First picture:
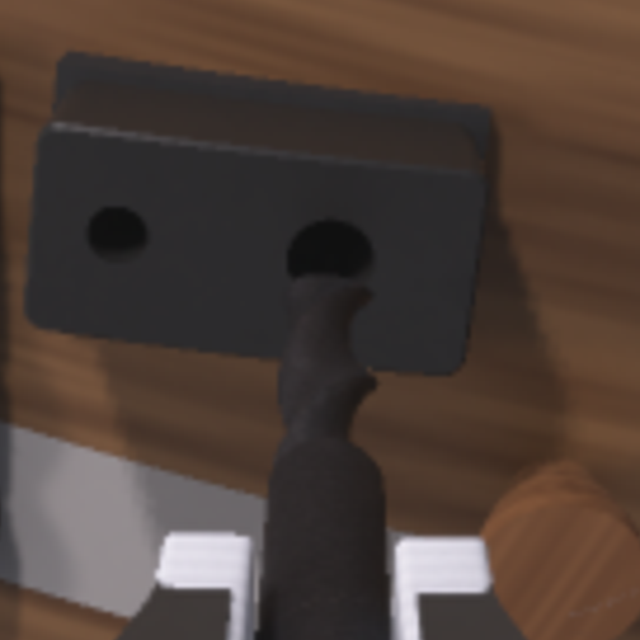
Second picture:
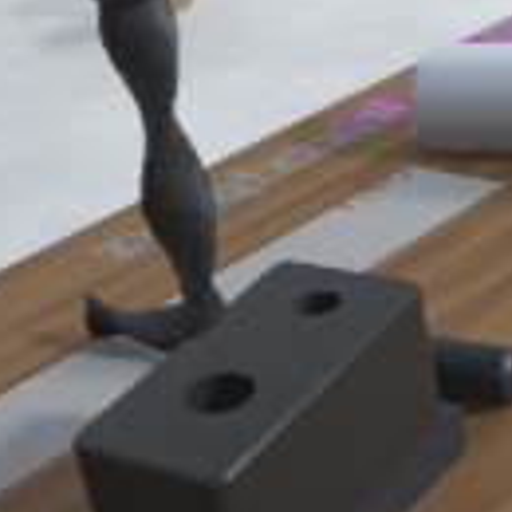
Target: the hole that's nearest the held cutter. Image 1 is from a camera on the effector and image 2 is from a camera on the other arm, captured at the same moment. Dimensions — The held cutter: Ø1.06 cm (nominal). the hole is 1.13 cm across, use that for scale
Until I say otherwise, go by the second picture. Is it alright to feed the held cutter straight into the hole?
Yes. It's lined up and straight, so slide it straight in.
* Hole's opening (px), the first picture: [330, 260]
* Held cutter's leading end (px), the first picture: [329, 293]
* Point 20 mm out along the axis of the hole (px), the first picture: [329, 317]
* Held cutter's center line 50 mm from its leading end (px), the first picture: [326, 478]
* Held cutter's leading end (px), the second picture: [204, 321]
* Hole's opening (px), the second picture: [218, 392]
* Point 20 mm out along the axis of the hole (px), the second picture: [192, 276]
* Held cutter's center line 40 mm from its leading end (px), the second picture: [147, 70]
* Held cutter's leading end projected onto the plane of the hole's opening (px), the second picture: [220, 392]
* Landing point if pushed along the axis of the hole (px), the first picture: [329, 259]
